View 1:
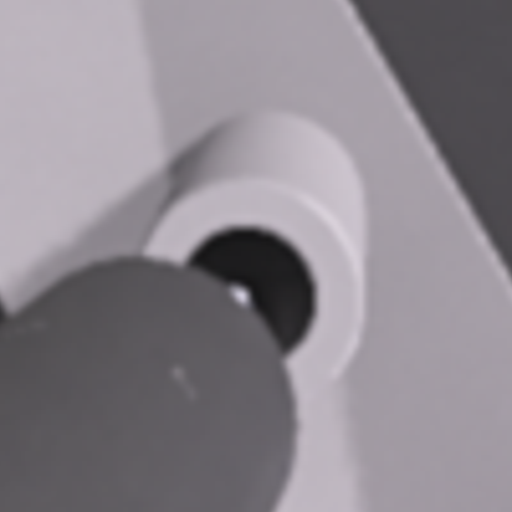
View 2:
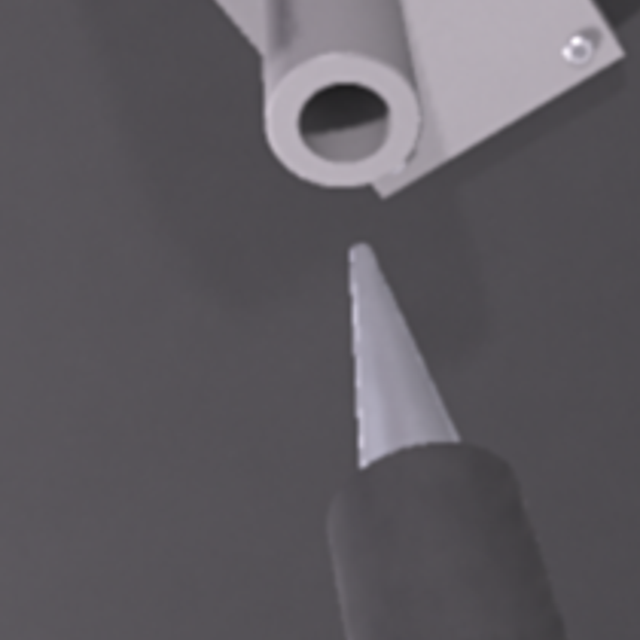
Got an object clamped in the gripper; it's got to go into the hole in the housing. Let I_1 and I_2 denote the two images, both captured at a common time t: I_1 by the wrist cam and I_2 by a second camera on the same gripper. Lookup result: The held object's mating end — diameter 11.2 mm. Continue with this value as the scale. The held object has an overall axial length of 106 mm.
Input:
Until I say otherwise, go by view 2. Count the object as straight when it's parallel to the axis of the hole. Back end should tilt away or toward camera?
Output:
toward
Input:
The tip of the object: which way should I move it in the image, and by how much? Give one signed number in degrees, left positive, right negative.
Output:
-4.5°
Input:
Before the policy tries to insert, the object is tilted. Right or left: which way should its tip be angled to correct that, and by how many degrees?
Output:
Right, 4.5 degrees
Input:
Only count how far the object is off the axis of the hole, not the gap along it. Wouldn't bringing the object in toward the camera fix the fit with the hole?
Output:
Yes
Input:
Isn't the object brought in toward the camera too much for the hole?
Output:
No
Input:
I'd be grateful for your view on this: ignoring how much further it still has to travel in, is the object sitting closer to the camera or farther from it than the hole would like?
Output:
farther
